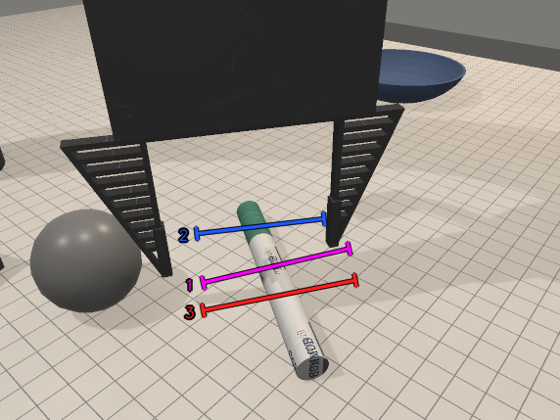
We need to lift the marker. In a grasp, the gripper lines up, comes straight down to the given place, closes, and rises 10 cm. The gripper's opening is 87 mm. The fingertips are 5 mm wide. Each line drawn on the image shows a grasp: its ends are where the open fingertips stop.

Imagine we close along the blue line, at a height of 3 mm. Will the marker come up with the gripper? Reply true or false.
true
